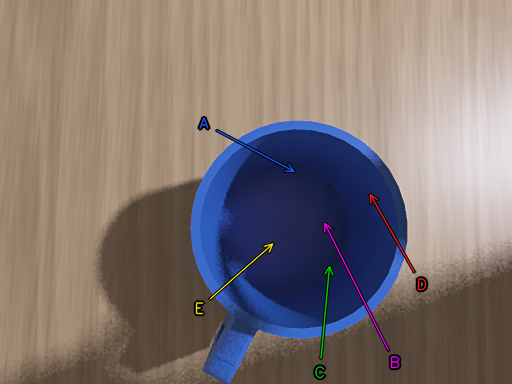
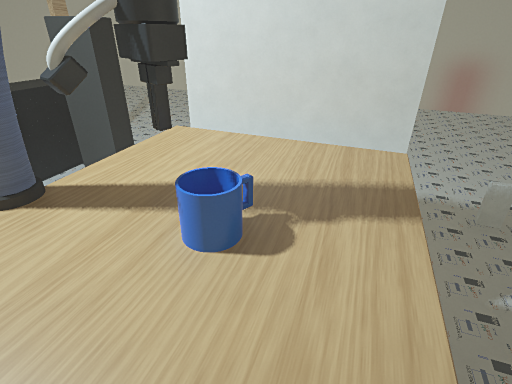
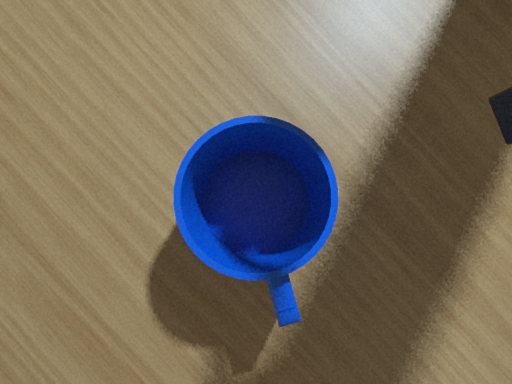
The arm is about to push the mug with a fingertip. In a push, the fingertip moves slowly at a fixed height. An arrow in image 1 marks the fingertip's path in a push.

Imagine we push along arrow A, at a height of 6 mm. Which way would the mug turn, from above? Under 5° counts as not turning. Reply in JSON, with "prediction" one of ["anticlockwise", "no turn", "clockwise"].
{"prediction": "clockwise"}
